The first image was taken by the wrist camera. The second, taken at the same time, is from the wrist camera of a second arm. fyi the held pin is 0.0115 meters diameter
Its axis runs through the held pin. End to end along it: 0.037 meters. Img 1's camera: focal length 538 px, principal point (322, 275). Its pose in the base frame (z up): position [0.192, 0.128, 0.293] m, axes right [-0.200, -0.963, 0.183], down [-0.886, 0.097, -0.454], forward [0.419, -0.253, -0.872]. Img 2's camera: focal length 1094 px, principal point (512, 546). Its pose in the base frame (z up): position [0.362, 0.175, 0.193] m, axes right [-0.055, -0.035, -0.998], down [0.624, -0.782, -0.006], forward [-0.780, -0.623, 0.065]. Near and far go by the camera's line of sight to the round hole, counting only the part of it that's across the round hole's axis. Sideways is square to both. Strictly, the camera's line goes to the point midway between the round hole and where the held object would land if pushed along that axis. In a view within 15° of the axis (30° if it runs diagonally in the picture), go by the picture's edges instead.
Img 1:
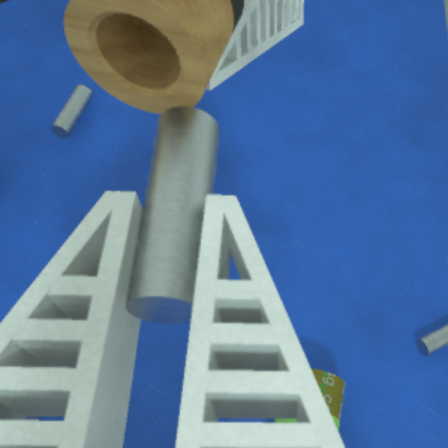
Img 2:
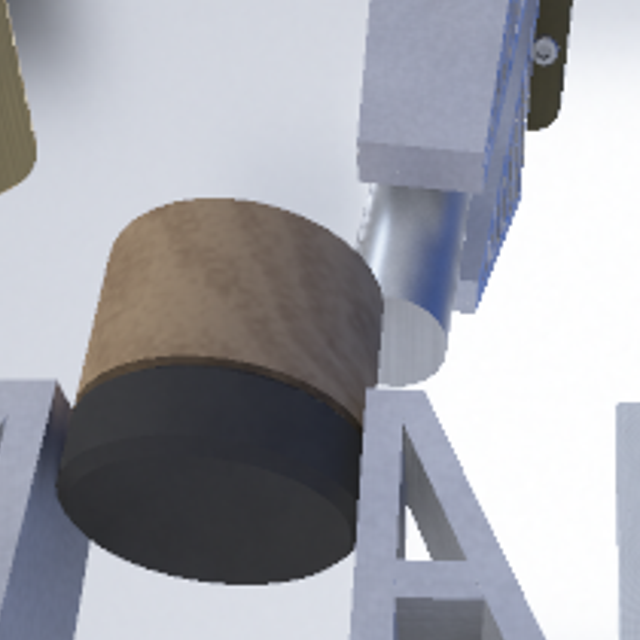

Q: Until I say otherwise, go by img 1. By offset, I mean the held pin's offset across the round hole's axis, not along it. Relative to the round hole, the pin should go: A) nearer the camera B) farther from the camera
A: A
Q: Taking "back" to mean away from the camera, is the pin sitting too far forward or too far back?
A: too far back
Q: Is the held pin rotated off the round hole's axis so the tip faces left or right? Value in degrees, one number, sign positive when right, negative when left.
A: -13
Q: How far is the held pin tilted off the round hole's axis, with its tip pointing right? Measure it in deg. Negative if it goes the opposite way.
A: -13
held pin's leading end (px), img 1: (189, 128)
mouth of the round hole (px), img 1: (136, 57)
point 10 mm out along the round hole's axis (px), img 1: (112, 96)
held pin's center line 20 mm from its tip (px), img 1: (176, 218)
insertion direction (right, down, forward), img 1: [0.21, -0.84, 0.50]
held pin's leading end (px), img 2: (390, 343)
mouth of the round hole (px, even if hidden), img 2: (248, 296)
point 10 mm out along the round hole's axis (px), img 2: (261, 214)
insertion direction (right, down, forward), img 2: [-0.01, 0.89, -0.45]
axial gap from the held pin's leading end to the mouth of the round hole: 1.6 mm
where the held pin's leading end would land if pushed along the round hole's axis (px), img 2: (389, 356)
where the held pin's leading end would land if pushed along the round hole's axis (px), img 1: (192, 122)
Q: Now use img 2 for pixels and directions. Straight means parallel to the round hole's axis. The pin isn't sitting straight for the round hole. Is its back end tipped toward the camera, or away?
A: Away
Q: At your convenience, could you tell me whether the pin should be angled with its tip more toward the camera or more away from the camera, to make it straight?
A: Away
